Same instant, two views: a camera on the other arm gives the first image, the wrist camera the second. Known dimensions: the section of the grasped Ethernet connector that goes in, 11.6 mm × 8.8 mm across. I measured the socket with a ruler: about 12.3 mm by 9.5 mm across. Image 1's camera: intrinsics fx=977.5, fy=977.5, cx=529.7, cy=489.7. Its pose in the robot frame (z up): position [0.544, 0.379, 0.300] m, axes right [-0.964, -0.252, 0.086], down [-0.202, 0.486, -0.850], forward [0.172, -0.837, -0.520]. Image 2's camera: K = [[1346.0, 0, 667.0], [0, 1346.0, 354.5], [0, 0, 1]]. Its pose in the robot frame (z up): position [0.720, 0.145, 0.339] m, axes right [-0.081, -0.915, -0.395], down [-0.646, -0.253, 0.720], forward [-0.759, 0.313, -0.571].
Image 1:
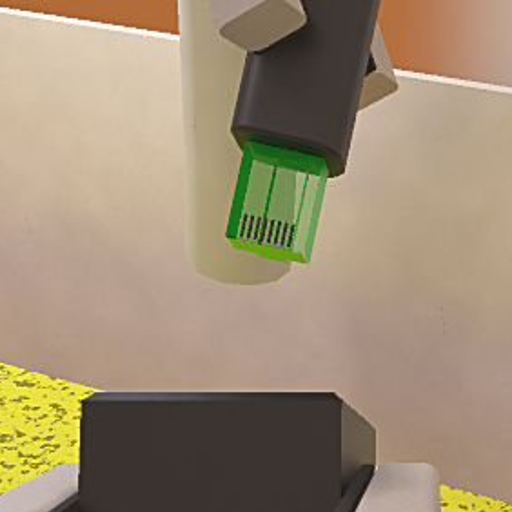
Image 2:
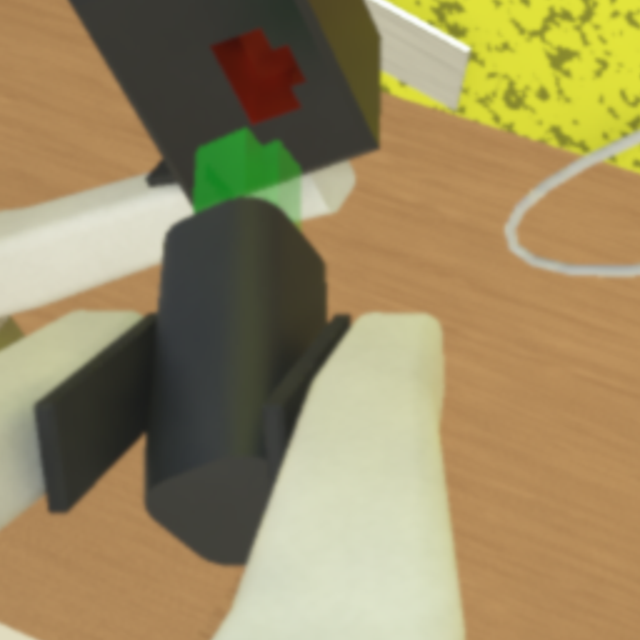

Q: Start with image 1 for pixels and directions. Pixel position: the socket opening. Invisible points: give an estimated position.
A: (254, 410)
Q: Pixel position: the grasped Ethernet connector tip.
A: (268, 251)
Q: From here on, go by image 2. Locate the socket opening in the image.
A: (256, 77)
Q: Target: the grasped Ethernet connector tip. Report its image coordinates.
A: (249, 170)
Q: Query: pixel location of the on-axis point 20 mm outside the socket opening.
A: (243, 145)
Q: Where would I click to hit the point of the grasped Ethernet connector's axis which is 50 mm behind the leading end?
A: (239, 500)
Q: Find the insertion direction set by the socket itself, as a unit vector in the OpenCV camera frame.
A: [-0.16, -0.58, 0.80]
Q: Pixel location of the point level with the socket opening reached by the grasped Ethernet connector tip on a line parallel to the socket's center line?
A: (264, 85)
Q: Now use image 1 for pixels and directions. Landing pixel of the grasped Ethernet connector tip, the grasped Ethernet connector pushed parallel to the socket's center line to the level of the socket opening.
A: (264, 411)
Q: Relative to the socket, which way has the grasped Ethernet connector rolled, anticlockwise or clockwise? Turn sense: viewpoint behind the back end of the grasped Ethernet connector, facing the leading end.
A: anticlockwise
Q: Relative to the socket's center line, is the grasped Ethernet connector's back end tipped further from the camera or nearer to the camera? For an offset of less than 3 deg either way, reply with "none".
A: nearer
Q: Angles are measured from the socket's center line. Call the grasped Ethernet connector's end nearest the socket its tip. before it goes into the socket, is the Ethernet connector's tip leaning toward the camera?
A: no
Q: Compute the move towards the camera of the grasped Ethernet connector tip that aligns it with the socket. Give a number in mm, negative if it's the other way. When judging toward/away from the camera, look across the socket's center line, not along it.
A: 0.1
